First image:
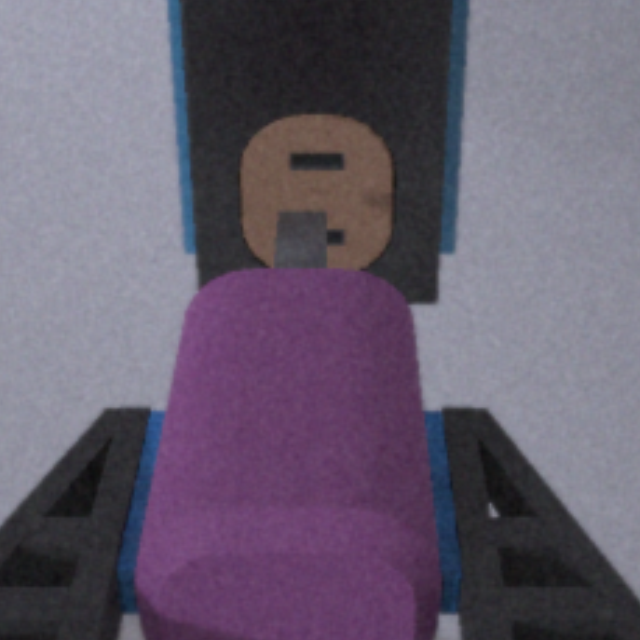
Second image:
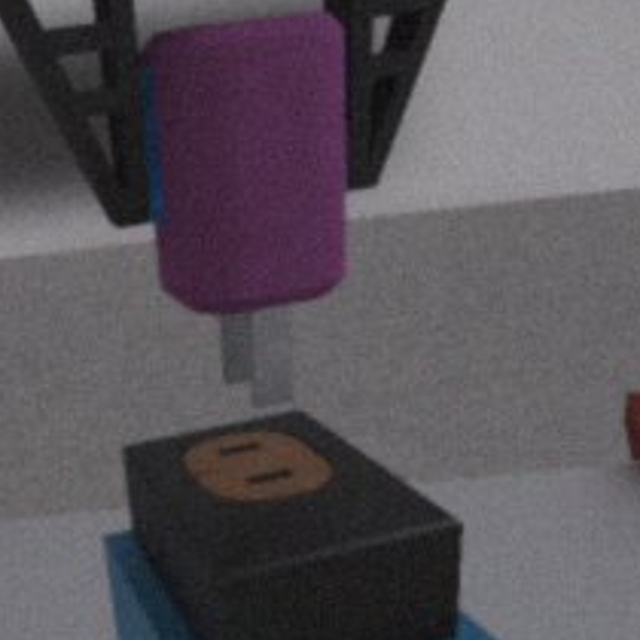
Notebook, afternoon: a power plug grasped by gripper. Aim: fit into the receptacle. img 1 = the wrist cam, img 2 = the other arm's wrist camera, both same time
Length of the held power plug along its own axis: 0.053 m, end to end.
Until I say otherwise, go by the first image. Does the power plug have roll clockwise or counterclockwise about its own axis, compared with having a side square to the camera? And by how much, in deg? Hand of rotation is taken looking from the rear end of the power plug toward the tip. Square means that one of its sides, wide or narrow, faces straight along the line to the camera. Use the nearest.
counterclockwise, 3 degrees

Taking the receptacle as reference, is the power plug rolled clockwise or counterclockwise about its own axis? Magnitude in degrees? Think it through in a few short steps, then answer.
Across its tip, its midline runs from (279, 255) to (327, 255)
Matched to the receptacle, that would run from (279, 255) to (327, 255)
So it's rolled about 0°
So: 0 degrees

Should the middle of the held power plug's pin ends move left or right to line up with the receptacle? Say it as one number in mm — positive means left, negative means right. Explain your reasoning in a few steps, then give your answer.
Tip at (303, 255), receptacle at (317, 200)
Gap along the axis ≈ 11.6 mm
Pushed straight in, it lands at (305, 206)
Its miss has a component of 11.5 px left
Scale that way ≈ 7.12 px/mm
Offset = 11.5 / 7.12 = 1.6 mm
So: -1.6

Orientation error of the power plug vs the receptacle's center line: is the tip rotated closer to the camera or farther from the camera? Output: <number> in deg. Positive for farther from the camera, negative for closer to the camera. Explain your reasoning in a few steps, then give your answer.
If it were straight, the power plug would be seen about 36° from end-on
It's seen about 36° from end-on
Its rear end leans 36 - 36 = 0°
So: 0

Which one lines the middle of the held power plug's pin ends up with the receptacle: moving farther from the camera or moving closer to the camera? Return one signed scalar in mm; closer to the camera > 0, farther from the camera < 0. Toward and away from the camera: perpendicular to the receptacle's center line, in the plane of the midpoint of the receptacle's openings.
+1.1
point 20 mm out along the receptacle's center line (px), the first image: (315, 289)
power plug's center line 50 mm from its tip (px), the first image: (289, 594)
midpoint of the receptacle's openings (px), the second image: (253, 462)
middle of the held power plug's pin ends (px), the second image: (257, 392)
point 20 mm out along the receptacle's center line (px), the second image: (247, 345)
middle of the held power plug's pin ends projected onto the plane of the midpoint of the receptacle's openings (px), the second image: (260, 458)

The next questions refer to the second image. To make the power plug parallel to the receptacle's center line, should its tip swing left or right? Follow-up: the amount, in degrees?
0 degrees

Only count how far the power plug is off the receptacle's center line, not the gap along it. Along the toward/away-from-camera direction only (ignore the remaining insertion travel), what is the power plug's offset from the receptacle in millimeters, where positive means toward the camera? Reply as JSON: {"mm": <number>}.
{"mm": -1.6}

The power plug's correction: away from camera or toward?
Toward the camera.
